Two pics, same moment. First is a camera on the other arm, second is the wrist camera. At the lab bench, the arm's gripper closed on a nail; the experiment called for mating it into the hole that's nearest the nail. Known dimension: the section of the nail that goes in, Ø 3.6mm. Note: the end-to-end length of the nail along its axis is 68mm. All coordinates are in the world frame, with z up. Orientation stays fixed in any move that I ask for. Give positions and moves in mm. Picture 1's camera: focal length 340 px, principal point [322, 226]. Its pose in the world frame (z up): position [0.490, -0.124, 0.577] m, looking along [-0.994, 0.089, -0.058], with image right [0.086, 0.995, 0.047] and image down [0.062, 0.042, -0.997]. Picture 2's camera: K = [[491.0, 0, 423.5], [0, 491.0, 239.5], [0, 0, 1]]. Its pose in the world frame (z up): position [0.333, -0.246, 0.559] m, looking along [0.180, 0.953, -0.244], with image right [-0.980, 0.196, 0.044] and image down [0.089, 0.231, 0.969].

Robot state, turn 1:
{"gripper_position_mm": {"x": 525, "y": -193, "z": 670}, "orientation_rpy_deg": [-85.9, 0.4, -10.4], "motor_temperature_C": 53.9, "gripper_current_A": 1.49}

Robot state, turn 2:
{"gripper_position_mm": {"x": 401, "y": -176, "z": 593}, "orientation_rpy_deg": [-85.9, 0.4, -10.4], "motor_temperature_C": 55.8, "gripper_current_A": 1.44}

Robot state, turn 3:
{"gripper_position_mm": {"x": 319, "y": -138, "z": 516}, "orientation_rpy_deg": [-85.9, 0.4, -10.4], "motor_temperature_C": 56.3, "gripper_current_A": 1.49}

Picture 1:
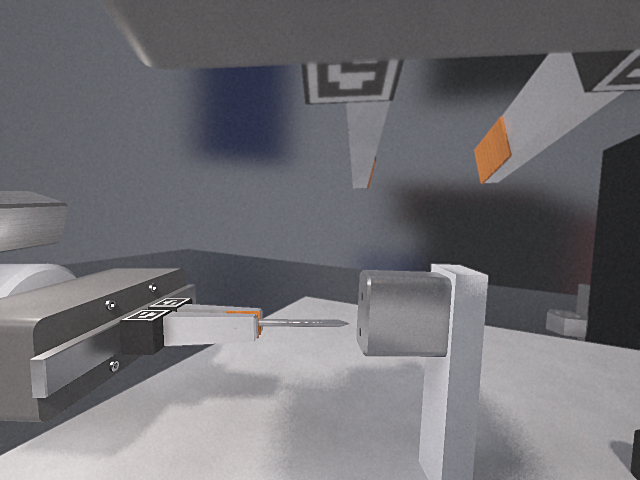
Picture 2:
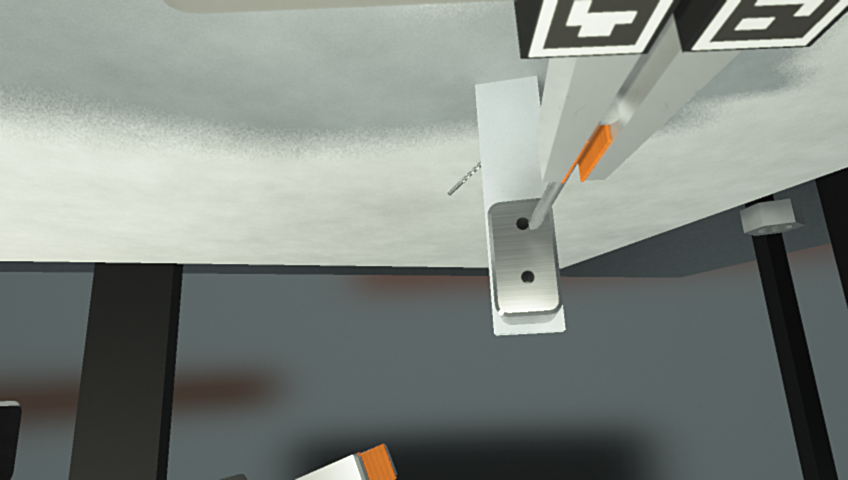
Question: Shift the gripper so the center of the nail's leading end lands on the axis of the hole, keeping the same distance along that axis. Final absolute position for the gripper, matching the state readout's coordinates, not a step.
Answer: {"x": 321, "y": -138, "z": 513}
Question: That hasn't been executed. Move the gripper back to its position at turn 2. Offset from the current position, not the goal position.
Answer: {"x": 82, "y": -38, "z": 77}
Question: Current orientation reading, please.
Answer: [-85.9, 0.4, -10.4]
